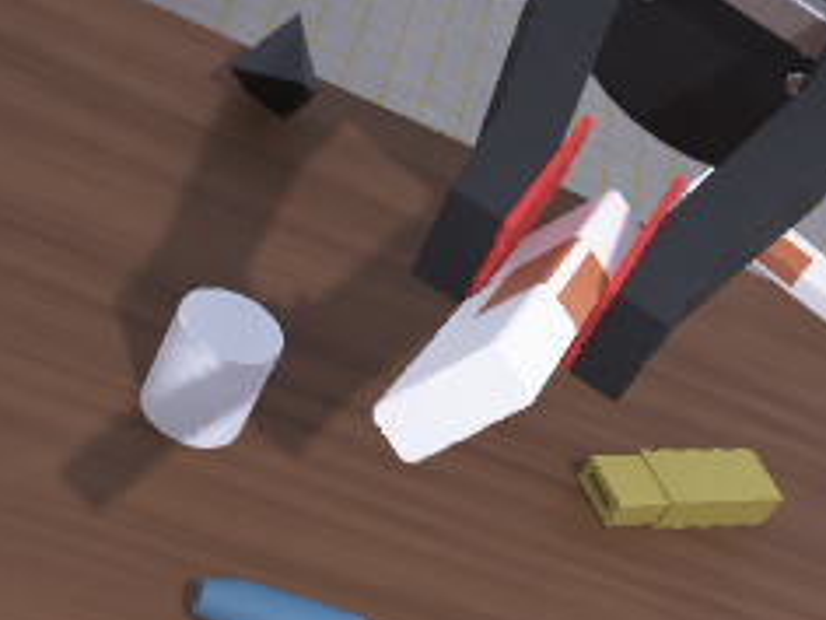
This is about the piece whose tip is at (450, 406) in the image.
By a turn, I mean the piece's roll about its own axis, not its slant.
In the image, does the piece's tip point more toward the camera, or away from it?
Toward

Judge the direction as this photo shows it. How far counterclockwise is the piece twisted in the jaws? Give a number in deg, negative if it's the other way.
-28

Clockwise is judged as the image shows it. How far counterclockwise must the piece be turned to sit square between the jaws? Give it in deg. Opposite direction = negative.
28
